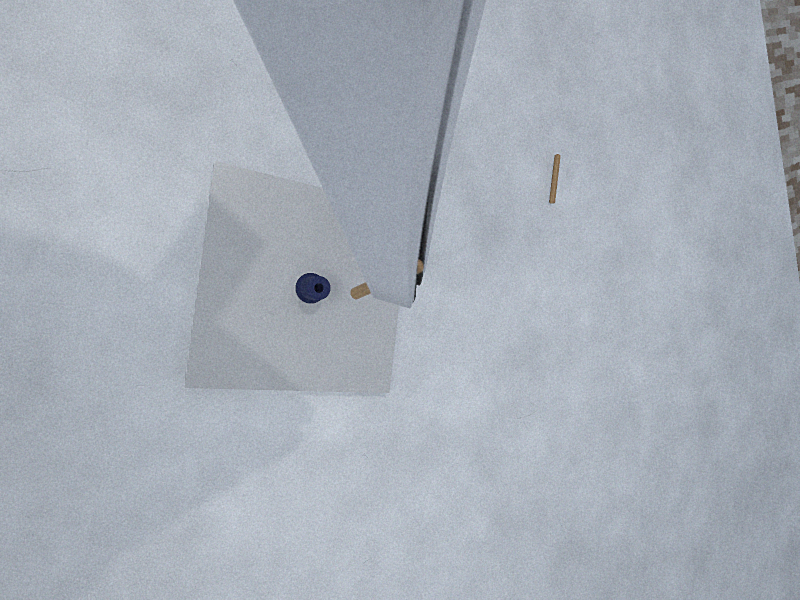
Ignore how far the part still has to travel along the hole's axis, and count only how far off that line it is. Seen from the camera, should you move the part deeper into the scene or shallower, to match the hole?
Deeper
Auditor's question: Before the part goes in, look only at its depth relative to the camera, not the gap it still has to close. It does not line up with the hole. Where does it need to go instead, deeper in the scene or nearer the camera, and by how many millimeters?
Deeper in the scene, 9.4 mm
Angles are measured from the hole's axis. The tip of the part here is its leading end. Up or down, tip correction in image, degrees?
Up 14°
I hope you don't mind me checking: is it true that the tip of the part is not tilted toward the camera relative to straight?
No
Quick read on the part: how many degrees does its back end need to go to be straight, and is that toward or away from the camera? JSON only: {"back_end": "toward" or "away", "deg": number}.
{"back_end": "toward", "deg": 11}
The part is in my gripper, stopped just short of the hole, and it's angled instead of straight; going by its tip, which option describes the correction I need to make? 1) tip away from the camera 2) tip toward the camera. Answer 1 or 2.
1
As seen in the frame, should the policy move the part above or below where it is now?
Above
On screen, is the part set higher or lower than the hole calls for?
lower
